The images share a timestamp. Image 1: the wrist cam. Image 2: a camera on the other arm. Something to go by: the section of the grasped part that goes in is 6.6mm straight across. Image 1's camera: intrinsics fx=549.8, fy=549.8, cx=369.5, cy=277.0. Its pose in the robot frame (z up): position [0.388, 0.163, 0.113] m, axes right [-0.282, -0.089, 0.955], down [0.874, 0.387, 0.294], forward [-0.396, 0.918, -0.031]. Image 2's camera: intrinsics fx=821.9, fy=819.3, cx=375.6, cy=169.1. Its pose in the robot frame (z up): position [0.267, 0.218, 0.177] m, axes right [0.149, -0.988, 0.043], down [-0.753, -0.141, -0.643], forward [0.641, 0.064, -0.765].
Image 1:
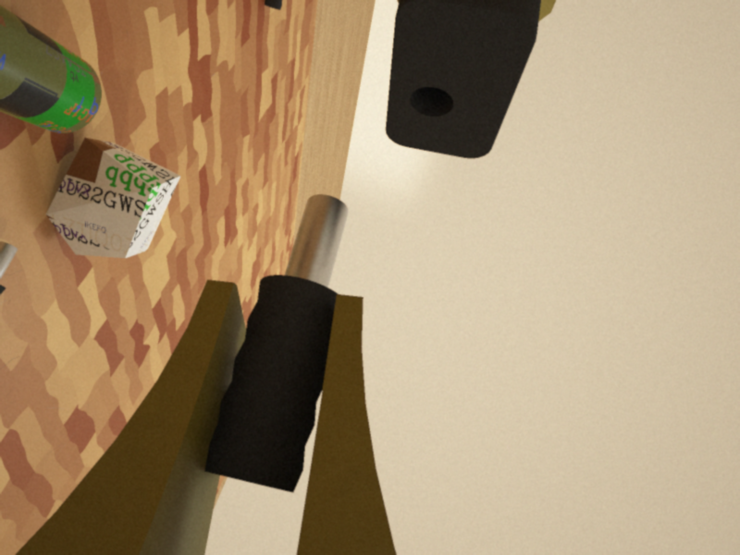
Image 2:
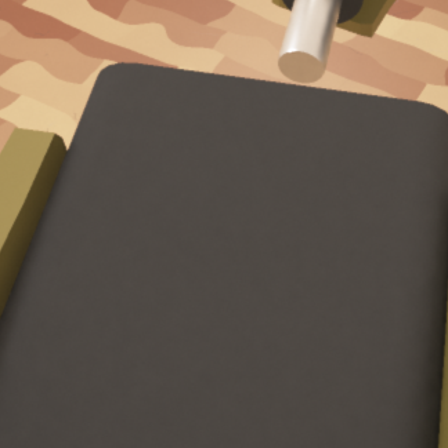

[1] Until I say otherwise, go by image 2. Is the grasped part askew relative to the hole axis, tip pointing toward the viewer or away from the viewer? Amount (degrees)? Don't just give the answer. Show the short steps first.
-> Tip at (300, 67)
10 mm back along its center line: (314, 16)
If it were straight, that would be at (312, 15)
The difference has a component of 0.7 px away from the viewer
At about 4.99 px/mm, that's 0.7 / 4.99 = 0.1 mm
Its rear end leans asin(0.1 / 10) = 1° that way, so its tip points toward the viewer
Answer: 1° toward
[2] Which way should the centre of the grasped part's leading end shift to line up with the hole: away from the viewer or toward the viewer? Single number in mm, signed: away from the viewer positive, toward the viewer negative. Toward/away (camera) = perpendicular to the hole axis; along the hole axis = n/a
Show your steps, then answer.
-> Image 2: tip at (300, 67), hole at (250, 155)
Image 1: tip at (328, 205), hole at (431, 102)
Let g be the gap along the axis, d the offset away from image 2's camera, and s the offset to the right in image 2
s ≈ 3.5 mm
In image 2 it looks 13.1 mm out along the axis: 0.83 g - 0.56 d + 0.01 s = 13.1
In image 1 it looks -12.5 mm across the axis (right is positive): -0.99 d - 0.15 s = -12.5
Solving: g = 23.9 mm, d = 12.1 mm
Answer: -12.1
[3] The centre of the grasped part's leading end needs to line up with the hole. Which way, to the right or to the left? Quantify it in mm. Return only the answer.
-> 3.5 mm left
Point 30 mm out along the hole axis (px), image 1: (400, 260)
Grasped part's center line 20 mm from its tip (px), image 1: (293, 327)
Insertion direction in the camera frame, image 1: [0.20, -0.91, 0.35]
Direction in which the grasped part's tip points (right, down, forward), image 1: [0.22, -0.90, 0.39]
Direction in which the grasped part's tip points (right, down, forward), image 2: [-0.14, 0.80, -0.59]
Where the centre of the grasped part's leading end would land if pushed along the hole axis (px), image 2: (268, 218)
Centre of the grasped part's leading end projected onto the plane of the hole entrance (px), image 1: (360, 82)
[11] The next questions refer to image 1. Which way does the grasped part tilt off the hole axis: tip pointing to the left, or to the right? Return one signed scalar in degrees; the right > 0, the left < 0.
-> 1
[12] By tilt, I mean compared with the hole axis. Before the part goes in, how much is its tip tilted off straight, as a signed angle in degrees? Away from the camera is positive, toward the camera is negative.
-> +2°
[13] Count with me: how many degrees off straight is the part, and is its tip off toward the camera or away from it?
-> 2 degrees, away from the camera.
